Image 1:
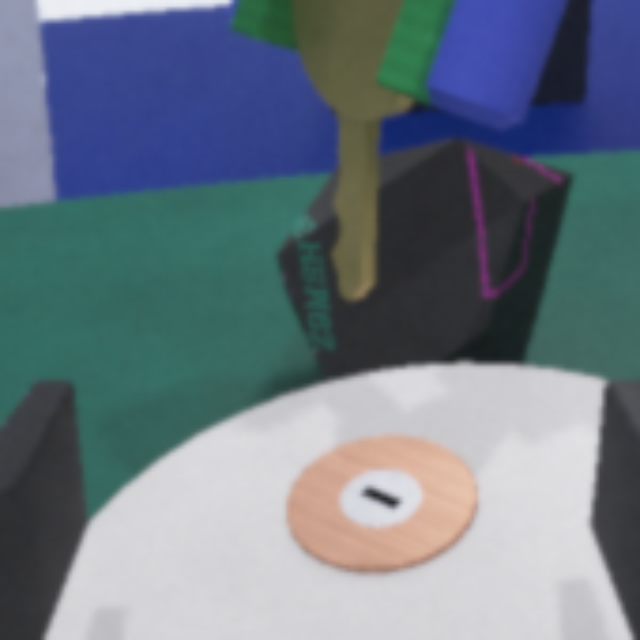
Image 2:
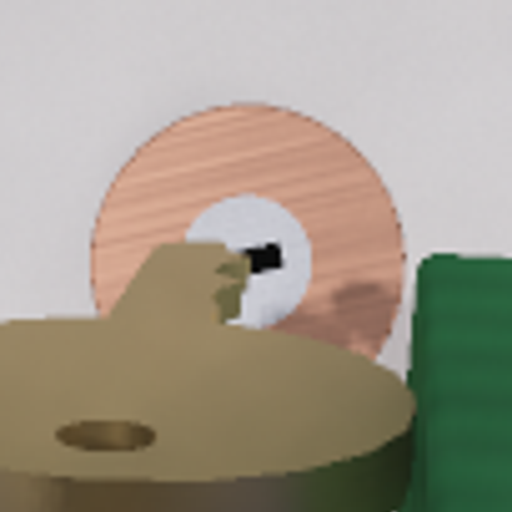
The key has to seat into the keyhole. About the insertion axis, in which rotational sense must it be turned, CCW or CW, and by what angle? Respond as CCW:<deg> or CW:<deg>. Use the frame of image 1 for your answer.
CCW:16

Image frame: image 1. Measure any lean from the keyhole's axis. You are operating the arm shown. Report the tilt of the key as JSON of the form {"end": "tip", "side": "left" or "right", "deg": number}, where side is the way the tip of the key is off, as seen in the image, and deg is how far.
{"end": "tip", "side": "left", "deg": 9}

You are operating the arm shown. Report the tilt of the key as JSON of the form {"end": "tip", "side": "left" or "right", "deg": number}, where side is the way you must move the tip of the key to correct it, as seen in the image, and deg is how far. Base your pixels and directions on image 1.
{"end": "tip", "side": "right", "deg": 9}

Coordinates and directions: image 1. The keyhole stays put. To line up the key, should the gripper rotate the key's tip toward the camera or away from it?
Rotate the tip 7° away from the camera.

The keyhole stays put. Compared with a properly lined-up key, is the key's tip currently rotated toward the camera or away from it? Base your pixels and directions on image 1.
The tip is rotated 7° toward the camera.

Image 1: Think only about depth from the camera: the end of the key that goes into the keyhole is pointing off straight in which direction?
Toward the camera
